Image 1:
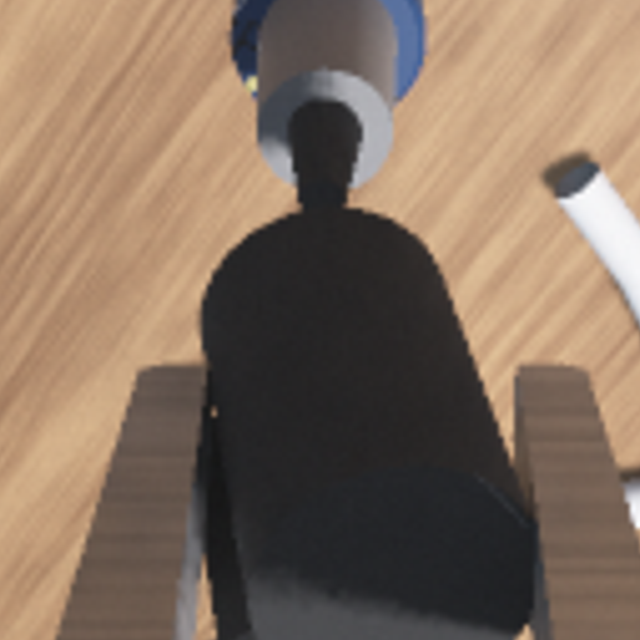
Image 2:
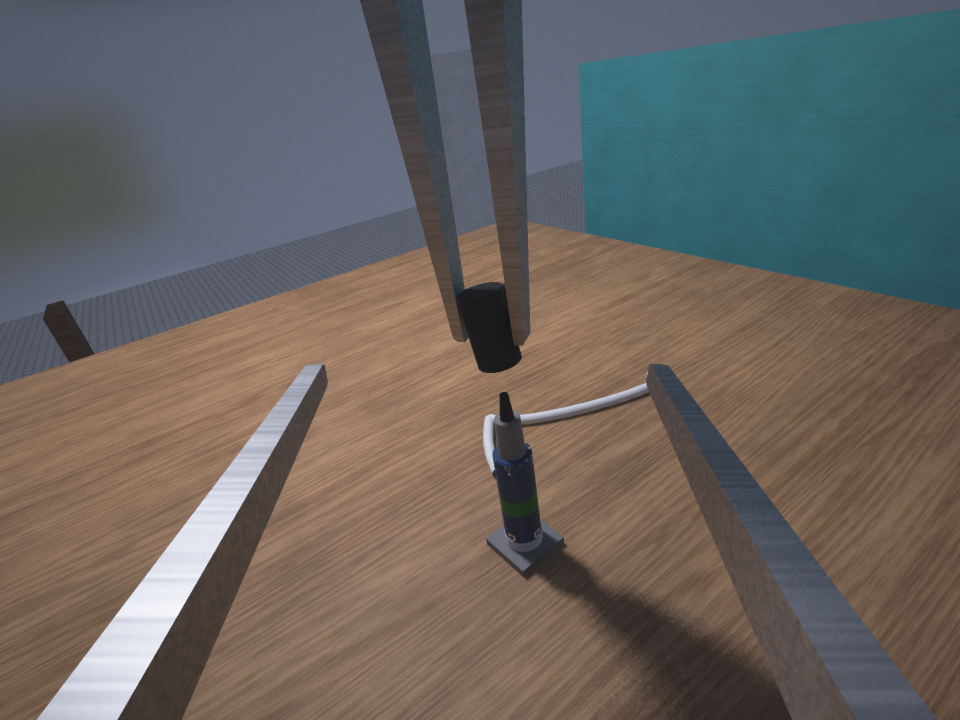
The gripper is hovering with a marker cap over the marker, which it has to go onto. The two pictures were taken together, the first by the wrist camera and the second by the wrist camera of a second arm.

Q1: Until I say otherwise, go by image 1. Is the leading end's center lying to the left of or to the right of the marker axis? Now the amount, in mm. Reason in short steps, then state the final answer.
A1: Leading end at (323, 314), marker at (322, 201)
Gap along the axis ≈ 13.1 mm
Pushed straight on, it lands at (326, 220)
Its miss has a component of 4.7 px to the right
Scale that way ≈ 14.07 px/mm
Offset = 4.7 / 14.07 = 0.3 mm
Answer: 0.3 mm right
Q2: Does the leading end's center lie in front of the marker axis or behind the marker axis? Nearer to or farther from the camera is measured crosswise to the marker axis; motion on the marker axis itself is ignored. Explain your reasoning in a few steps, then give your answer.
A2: Image 1: leading end at (323, 314), marker at (322, 201)
Image 2: leading end at (500, 362), marker at (503, 394)
Let g be the gap along the axis, d the offset away from image 1's camera, and s the offset to the right in image 1
s ≈ 0.3 mm
In image 1 it looks 7.4 mm out along the axis: 0.46 g + 0.89 d = 7.4
In image 2 it looks 11.8 mm out along the axis: 0.83 g + 0.49 d + 0.24 s = 11.8
Solving: g = 13.3 mm, d = 1.5 mm
Answer: behind
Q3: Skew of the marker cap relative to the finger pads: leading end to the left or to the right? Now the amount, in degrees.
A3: 9° left
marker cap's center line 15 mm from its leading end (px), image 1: (359, 447)
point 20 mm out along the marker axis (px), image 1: (317, 349)
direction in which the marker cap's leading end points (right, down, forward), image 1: [-0.16, -0.53, 0.83]
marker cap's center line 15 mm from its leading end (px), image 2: (489, 325)
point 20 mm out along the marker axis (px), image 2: (497, 348)
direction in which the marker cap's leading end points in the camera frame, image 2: [0.27, 0.88, 0.39]
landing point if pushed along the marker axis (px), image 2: (504, 392)
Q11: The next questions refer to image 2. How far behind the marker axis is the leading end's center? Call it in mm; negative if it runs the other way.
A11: 1.5
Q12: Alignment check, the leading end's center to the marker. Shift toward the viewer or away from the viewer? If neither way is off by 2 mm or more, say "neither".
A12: neither
